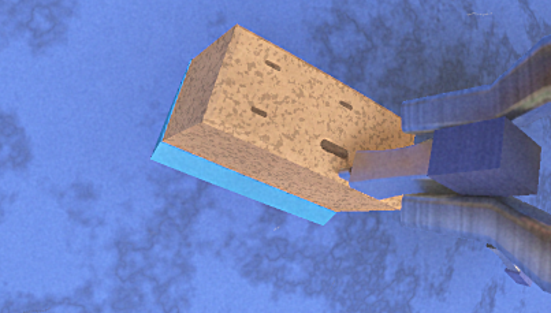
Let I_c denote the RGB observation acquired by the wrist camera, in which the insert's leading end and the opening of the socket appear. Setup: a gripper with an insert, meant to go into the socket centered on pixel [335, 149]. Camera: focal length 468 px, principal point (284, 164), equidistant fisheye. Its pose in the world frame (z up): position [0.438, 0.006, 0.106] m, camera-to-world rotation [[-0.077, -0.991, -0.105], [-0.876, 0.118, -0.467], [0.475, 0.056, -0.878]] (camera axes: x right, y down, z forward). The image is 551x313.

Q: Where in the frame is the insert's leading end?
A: (350, 177)
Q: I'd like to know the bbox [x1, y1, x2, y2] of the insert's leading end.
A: [338, 168, 363, 186]
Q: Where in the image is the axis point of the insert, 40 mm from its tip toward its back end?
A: (489, 161)
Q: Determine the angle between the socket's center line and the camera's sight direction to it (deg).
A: 39°
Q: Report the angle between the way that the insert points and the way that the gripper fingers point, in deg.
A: 15°
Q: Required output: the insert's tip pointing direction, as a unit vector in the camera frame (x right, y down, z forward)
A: [-0.52, 0.10, 0.85]
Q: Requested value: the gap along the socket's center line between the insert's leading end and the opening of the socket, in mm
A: 4.7 mm
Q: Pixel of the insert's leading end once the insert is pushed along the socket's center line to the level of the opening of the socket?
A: (339, 179)
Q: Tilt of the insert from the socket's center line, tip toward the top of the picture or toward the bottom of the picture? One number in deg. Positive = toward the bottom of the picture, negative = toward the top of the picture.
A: 0
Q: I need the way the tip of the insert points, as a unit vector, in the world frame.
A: [-0.14, 0.08, -0.99]
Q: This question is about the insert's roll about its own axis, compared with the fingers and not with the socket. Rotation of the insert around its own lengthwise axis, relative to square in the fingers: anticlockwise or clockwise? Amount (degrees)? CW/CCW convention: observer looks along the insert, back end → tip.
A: clockwise, 21°
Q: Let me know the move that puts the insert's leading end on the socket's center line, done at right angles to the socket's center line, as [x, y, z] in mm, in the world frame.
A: [7.5, -0.4, -1.1]
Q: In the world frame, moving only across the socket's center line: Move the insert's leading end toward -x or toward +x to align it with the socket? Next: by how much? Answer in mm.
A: +x, 7.5 mm
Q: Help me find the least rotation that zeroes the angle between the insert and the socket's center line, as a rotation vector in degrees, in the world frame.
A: [0, 0, 0]
